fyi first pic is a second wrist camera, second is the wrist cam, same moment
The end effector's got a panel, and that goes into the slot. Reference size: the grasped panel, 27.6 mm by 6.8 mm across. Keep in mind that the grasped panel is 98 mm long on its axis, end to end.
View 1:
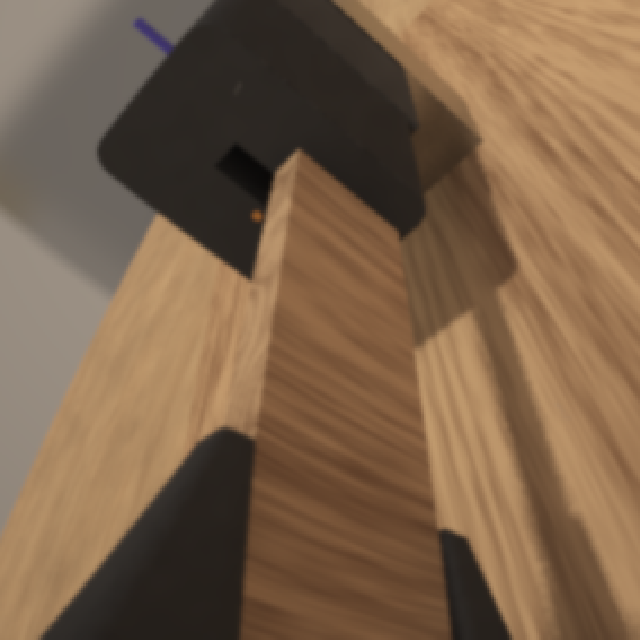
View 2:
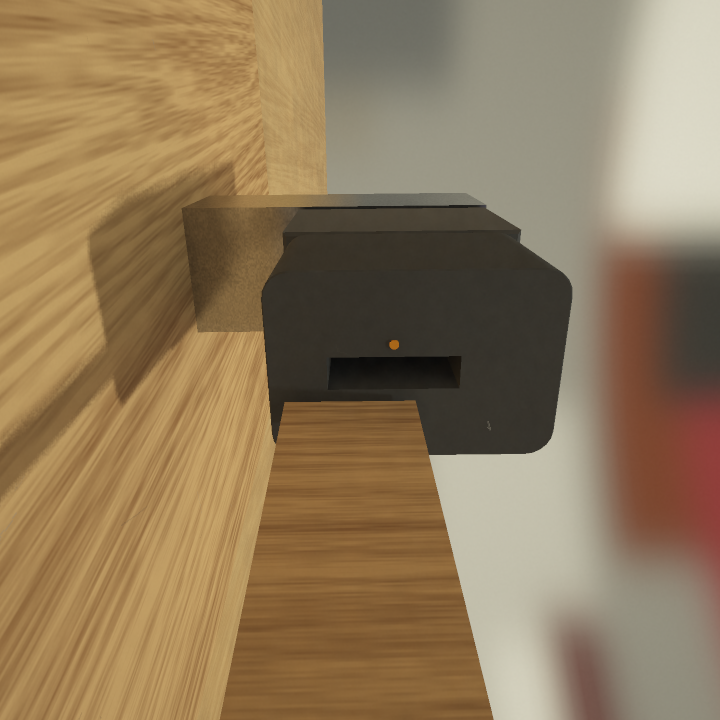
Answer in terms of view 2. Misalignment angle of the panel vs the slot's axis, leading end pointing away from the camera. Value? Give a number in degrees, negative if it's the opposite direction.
-1.8
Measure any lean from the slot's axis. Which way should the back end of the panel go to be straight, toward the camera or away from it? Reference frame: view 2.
Toward the camera, by 1.8°.
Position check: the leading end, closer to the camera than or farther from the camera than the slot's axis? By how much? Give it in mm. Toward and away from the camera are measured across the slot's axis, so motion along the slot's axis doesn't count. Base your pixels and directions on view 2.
8.3 mm farther
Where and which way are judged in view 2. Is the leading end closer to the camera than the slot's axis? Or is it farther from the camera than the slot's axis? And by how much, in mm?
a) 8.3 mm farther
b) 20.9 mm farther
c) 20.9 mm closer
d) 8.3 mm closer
a
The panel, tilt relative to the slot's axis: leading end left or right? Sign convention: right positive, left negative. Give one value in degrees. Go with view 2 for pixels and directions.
-1.1
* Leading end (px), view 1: (338, 202)
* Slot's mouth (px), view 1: (277, 196)
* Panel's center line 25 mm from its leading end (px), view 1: (337, 276)
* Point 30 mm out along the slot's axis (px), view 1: (259, 289)
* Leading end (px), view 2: (350, 415)
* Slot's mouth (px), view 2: (393, 373)
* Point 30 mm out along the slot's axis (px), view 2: (405, 448)
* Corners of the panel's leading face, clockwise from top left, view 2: (284, 401), (415, 400), (414, 428), (286, 429)
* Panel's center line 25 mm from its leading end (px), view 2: (351, 487)
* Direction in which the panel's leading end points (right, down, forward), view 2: [-0.03, -0.41, 0.91]
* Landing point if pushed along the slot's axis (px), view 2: (350, 410)
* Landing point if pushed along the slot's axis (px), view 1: (338, 197)
